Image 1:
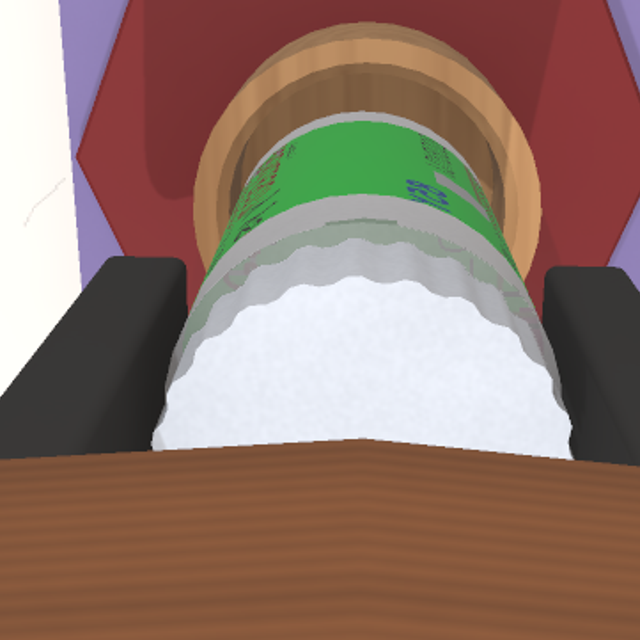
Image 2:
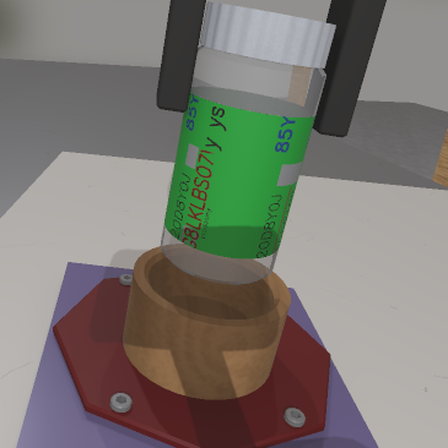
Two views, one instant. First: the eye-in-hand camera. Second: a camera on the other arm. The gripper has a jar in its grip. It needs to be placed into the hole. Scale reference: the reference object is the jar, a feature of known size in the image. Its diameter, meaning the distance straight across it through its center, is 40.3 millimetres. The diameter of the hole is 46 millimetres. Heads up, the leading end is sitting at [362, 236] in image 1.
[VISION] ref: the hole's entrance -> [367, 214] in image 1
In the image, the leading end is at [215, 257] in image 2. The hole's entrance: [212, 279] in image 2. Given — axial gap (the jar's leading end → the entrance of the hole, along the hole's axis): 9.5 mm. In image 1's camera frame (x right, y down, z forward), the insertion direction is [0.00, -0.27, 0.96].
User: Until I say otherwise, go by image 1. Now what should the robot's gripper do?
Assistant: It's lined up and straight, so guide it straight in.

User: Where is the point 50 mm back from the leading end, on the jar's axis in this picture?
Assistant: [363, 352]

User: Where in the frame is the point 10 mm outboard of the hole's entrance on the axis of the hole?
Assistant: [367, 230]

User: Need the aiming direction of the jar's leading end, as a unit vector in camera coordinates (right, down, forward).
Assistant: [-0.01, -0.27, 0.96]

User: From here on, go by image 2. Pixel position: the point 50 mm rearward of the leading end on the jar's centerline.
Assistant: [247, 118]

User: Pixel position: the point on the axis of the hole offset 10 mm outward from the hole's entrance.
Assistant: [217, 255]

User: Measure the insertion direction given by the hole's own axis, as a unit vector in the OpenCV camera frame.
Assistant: [-0.17, 0.92, 0.36]

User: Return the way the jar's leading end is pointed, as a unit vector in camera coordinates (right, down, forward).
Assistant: [-0.17, 0.92, 0.36]

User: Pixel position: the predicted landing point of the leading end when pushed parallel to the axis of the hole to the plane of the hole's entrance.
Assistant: [210, 280]

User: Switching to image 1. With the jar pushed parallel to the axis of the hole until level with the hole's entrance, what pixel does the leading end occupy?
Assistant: [363, 221]
